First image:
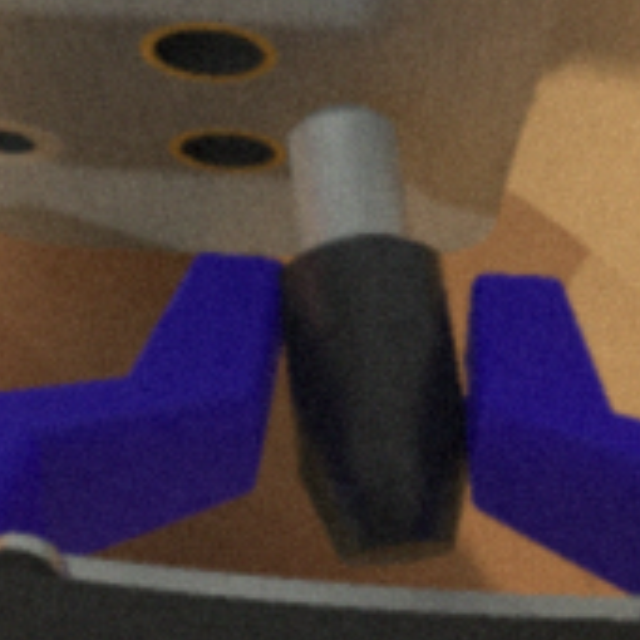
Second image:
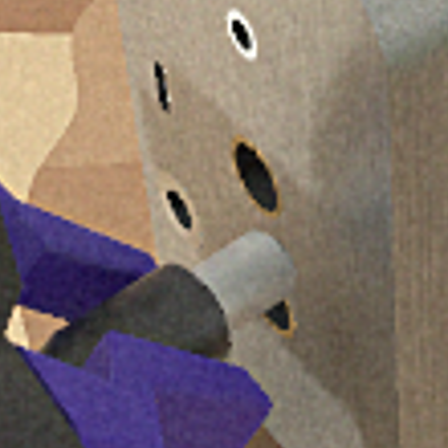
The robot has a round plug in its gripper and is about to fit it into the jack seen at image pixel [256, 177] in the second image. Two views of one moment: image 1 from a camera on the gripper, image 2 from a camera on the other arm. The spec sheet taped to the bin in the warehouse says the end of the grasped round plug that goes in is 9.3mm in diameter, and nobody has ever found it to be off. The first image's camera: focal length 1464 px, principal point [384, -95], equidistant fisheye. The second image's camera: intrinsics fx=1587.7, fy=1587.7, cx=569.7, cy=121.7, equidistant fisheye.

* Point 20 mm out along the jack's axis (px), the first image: [193, 273]
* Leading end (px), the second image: [276, 258]
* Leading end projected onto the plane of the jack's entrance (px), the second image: [309, 240]
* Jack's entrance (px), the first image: [208, 53]
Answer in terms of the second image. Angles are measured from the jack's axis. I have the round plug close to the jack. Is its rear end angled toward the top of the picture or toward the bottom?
Bottom
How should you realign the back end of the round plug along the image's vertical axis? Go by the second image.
Tilt it up
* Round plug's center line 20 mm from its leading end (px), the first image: [368, 338]
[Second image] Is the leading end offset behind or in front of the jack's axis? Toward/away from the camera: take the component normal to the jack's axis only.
In front
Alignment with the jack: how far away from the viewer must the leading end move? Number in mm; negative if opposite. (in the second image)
5.7
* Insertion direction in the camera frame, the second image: [0.73, -0.41, 0.54]
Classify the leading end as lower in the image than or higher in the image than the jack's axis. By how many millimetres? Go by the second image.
10.4 mm lower
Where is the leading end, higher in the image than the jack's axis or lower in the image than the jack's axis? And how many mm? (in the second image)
10.4 mm lower
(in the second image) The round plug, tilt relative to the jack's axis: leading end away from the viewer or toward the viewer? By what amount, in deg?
8.9 deg away
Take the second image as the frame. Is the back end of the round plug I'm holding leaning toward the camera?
Yes.
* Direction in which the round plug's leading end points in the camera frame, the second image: [0.62, -0.42, 0.66]
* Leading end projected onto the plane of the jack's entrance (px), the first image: [341, 69]
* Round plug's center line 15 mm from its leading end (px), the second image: [186, 317]
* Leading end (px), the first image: [339, 122]
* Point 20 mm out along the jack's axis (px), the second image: [125, 246]
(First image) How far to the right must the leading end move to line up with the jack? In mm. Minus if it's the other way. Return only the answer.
-11.7
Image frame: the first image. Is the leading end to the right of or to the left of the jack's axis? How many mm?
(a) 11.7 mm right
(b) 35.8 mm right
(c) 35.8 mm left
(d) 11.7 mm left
a
